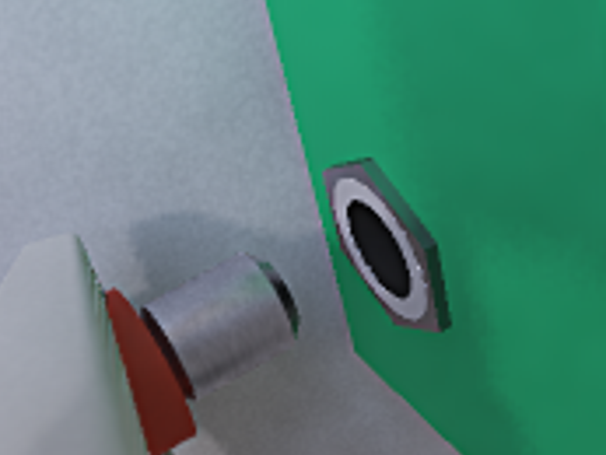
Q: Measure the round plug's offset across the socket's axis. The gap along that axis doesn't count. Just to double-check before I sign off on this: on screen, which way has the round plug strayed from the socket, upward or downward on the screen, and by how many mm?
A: Upward, 1.0 mm
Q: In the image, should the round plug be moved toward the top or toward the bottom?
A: Bottom
